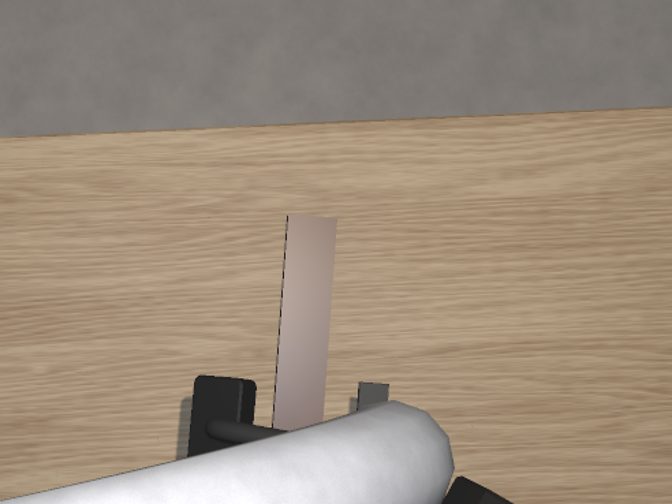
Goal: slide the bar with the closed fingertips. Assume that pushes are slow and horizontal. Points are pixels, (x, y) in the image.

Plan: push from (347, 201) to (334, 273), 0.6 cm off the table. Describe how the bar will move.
It slides along with almost no turn.
